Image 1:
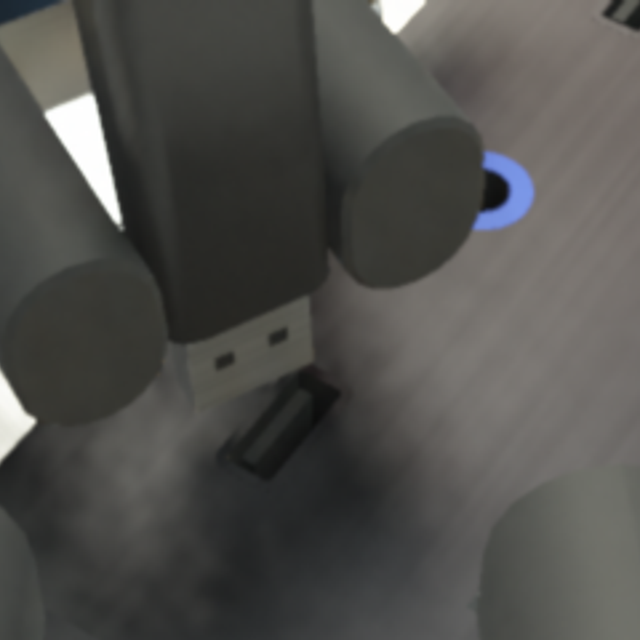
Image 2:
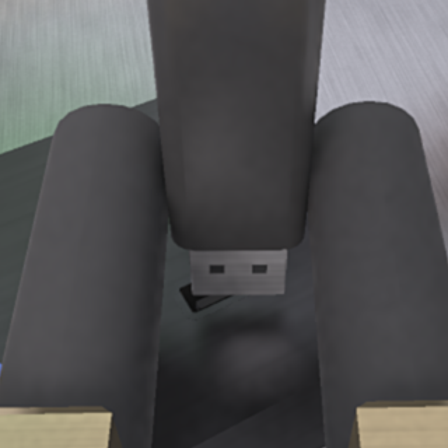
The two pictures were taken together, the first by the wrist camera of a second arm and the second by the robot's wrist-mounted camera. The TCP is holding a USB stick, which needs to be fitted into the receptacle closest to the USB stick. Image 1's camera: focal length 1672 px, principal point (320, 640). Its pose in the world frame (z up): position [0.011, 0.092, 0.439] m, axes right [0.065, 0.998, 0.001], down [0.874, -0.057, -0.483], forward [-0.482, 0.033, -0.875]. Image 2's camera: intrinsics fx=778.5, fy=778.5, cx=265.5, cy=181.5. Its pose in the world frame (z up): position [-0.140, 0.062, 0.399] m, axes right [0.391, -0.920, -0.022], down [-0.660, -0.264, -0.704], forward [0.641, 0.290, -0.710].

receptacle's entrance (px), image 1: (285, 425)
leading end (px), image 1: (245, 371)
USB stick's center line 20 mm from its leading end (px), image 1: (224, 217)
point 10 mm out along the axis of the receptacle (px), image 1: (283, 357)
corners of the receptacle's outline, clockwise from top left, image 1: (300, 368), (344, 392), (269, 483), (224, 458)
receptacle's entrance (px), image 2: (225, 283)
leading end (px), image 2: (238, 281)
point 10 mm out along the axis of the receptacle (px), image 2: (221, 236)
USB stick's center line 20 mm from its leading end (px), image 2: (237, 177)
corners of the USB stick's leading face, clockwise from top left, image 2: (193, 268), (283, 267), (284, 295), (192, 295)
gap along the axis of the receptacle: 0.0051 m
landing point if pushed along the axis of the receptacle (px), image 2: (240, 304)
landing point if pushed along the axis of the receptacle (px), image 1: (247, 405)
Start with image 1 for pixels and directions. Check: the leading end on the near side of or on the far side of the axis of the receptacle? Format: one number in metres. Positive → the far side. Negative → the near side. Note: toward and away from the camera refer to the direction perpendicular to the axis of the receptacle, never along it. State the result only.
0.0025
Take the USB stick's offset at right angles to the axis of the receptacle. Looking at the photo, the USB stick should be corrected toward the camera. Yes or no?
Yes
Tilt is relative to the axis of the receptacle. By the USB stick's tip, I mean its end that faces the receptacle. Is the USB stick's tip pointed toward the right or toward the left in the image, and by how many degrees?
Toward the right, 3°
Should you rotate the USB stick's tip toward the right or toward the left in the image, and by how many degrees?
Toward the left, 3°
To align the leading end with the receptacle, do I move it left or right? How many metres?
0.0034 m right
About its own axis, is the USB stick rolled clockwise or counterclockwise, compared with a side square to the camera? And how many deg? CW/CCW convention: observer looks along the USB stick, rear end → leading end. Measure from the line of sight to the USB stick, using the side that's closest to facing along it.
21° counterclockwise
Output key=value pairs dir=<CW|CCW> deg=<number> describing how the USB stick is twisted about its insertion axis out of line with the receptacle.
dir=CW deg=28
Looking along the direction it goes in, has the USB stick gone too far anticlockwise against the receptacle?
No
